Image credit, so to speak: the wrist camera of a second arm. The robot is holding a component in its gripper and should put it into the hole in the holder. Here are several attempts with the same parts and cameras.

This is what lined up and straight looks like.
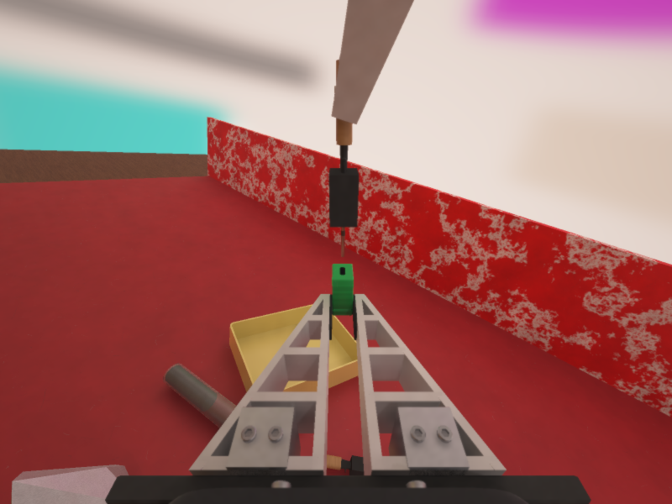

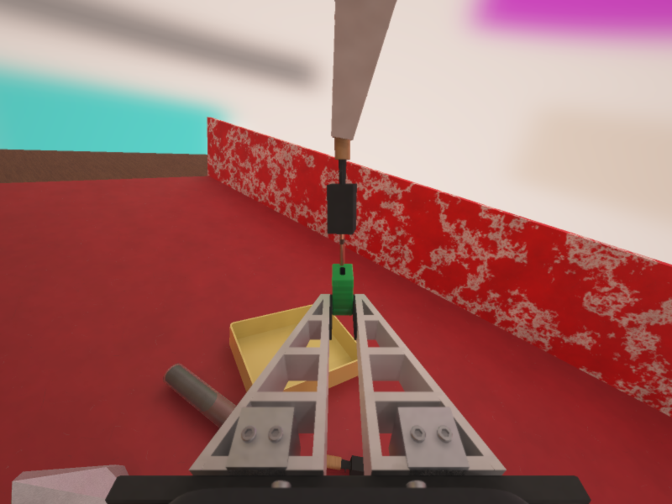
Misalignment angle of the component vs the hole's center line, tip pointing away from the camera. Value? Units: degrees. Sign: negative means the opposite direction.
-12

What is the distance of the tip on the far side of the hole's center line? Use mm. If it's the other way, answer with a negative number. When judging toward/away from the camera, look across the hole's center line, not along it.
3

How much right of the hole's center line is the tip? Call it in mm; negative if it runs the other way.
0

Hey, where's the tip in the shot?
[342, 263]

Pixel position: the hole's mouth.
[342, 271]

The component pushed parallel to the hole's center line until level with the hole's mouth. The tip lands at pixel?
[342, 267]

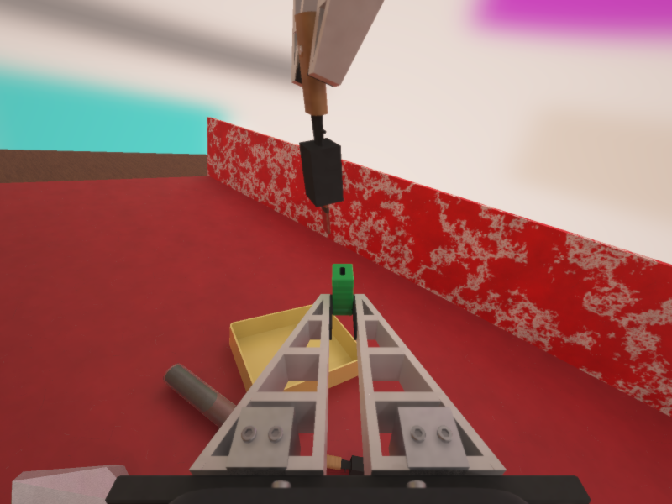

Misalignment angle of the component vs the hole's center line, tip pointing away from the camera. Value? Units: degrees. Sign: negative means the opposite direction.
8

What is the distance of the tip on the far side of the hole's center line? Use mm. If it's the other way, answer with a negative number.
0

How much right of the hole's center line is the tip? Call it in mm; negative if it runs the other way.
-8

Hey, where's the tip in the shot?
[327, 231]

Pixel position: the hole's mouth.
[342, 271]

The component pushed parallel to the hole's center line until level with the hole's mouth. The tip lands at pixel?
[327, 270]

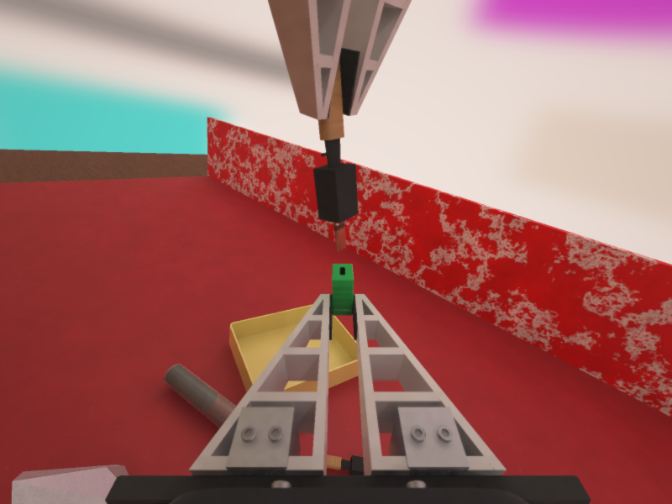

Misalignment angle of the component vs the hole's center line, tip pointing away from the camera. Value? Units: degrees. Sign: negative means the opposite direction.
-1

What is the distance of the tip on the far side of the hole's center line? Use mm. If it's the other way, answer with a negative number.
1

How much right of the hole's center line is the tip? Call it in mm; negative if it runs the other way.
-1

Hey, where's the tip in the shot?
[341, 249]

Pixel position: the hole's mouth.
[342, 271]

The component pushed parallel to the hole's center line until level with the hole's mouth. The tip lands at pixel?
[341, 269]
